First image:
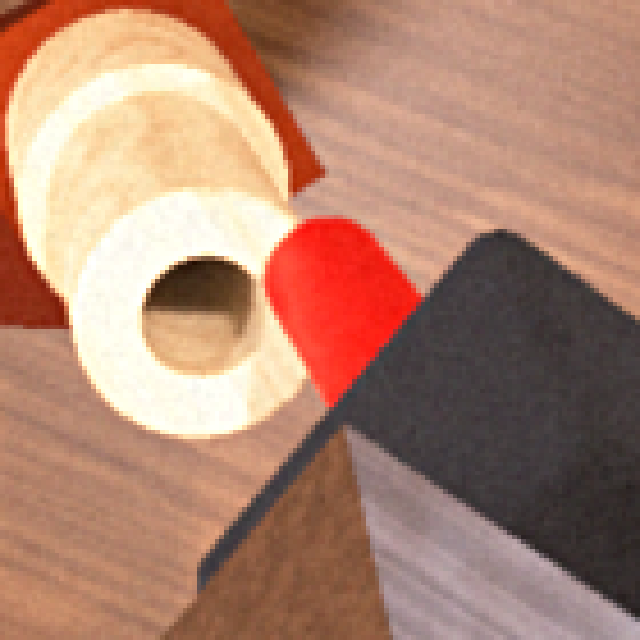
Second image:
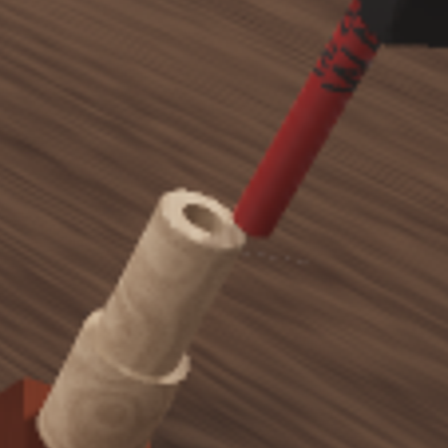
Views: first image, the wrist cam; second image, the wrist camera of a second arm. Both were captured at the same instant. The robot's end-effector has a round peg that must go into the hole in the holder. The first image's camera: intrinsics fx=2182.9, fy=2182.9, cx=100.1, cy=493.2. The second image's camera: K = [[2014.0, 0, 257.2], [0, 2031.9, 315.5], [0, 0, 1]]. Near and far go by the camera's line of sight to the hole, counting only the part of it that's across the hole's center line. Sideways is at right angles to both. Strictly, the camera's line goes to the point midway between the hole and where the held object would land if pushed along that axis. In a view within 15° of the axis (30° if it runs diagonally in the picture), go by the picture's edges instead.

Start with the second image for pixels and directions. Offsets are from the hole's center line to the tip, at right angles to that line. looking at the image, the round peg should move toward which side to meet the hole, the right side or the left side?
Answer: the left side
